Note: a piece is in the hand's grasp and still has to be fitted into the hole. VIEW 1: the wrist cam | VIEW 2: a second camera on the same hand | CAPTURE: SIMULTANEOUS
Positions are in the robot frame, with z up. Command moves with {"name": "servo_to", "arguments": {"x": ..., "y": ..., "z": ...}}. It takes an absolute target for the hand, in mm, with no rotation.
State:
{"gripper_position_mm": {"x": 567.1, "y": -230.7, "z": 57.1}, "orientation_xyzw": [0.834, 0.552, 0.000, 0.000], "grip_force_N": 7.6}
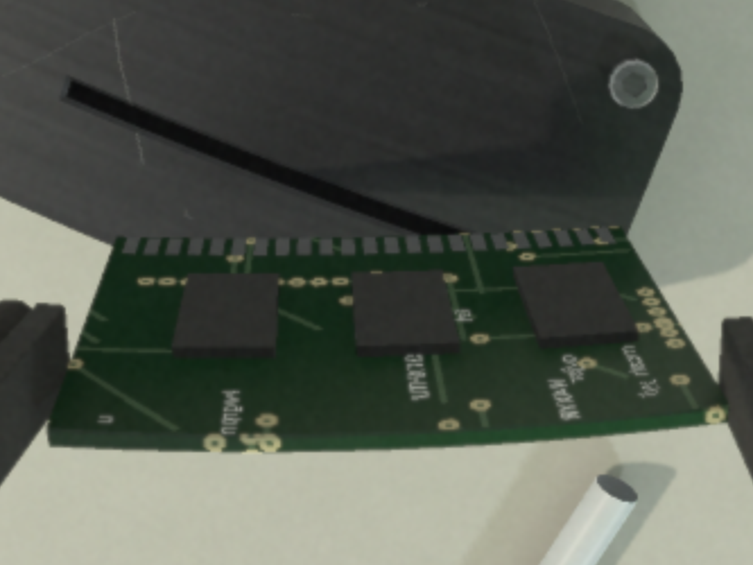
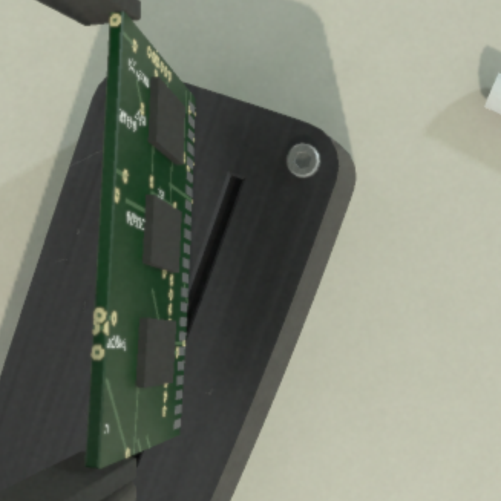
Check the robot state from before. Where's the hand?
{"x": 567.1, "y": -230.7, "z": 57.1}
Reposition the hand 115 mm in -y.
{"name": "servo_to", "arguments": {"x": 567.1, "y": -345.7, "z": 57.1}}
